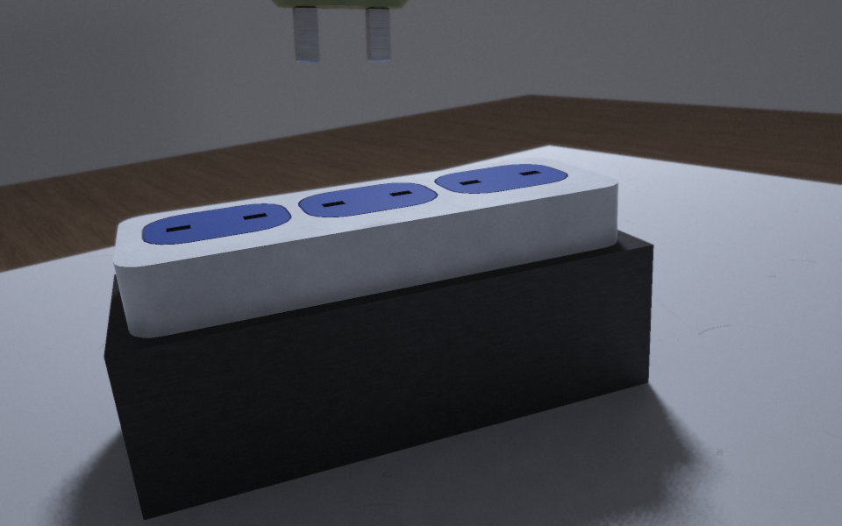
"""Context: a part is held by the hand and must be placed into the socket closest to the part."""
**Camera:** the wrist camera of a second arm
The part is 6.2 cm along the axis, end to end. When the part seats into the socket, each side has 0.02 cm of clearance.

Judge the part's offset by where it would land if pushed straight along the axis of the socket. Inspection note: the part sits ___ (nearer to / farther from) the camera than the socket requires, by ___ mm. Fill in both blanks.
Farther from, 3.8 mm
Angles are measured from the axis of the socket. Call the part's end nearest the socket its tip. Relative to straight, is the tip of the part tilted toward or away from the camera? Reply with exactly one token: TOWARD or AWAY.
TOWARD
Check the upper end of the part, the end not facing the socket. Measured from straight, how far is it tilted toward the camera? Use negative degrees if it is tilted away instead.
-4.1°
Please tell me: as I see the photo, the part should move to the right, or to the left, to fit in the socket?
To the right
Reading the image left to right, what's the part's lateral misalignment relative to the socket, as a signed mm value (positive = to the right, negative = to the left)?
-2.9 mm
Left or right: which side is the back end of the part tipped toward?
Right
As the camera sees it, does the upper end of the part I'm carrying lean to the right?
Yes
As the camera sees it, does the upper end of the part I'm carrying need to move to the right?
No
